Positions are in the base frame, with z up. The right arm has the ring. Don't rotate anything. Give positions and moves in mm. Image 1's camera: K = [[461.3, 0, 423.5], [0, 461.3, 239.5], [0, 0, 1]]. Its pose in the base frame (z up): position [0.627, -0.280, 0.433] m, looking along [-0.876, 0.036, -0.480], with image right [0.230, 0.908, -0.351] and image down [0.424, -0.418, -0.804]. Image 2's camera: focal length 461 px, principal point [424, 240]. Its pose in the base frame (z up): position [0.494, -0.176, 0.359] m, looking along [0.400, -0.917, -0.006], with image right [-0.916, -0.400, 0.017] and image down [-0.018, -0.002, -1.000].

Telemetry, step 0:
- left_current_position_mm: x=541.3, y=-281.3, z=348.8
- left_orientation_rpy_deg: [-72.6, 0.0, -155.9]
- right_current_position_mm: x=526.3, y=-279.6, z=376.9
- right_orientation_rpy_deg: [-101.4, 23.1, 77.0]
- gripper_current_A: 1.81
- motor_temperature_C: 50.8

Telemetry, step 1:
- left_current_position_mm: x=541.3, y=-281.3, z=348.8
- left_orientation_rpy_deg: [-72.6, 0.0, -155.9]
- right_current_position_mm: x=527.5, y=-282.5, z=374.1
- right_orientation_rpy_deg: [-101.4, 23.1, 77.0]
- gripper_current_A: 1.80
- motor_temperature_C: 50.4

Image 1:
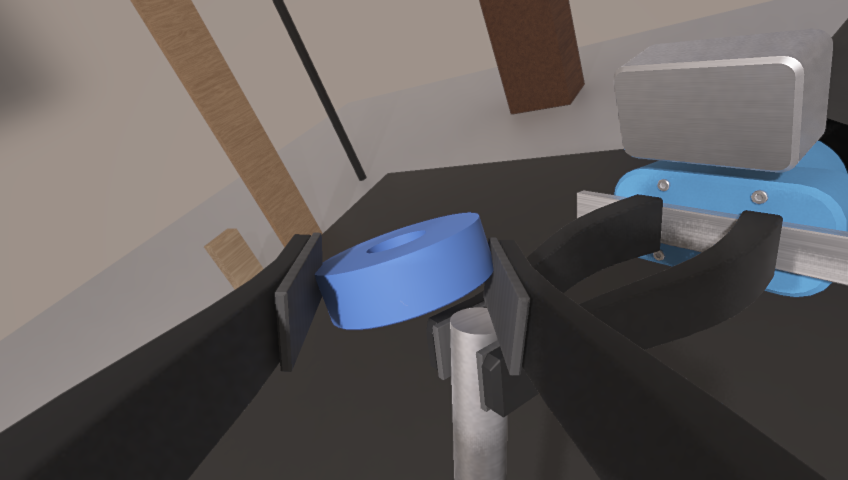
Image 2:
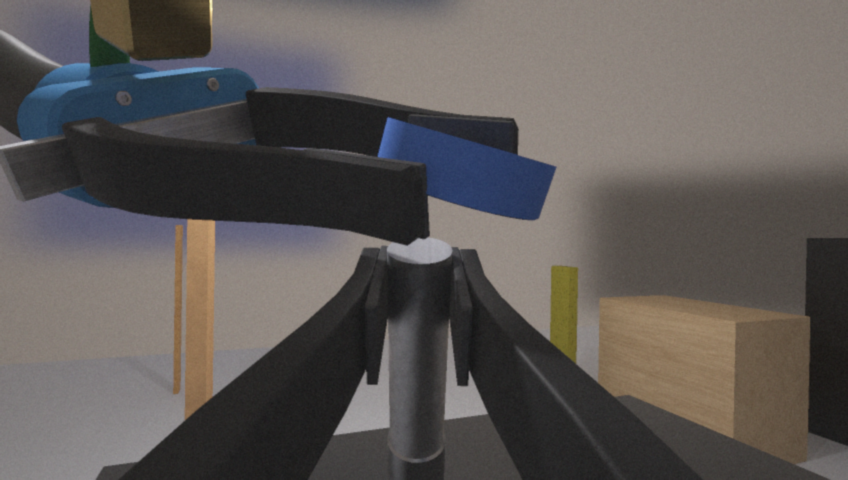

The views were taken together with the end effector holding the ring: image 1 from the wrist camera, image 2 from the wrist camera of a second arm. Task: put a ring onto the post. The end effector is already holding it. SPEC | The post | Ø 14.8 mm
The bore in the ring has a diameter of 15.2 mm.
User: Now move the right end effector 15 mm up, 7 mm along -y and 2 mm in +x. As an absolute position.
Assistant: x=529.5, y=-289.5, z=389.1
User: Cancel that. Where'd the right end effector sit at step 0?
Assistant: x=526.3, y=-279.6, z=376.9
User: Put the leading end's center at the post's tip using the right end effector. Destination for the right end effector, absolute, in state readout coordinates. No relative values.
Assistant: x=531.8, y=-270.6, z=360.3
